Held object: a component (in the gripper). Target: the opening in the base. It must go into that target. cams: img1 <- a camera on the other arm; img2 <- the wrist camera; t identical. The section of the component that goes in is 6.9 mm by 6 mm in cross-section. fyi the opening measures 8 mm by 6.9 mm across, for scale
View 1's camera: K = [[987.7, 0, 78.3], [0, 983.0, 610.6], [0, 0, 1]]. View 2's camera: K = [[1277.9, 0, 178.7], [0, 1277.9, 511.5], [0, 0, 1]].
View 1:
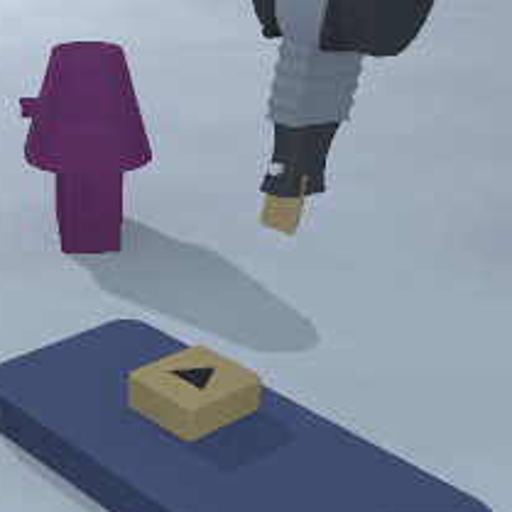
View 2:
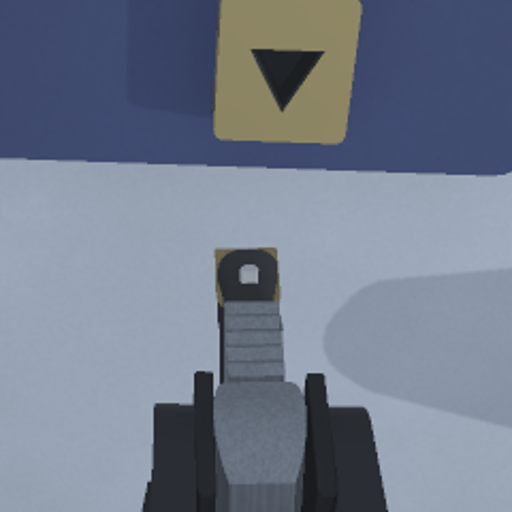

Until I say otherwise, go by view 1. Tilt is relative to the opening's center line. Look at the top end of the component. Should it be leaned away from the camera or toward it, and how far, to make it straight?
Toward the camera, 6 degrees
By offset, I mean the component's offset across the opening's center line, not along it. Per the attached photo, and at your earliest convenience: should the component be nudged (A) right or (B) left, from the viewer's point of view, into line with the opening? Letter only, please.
B
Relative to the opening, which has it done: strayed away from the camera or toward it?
away
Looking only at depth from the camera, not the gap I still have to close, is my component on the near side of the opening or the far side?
It's on the far side.
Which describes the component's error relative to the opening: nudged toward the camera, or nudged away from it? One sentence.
It's nudged away from the camera.
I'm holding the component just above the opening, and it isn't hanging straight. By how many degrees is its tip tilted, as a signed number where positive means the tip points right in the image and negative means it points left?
-5°
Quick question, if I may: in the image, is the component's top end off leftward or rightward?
It is off 5° rightward.
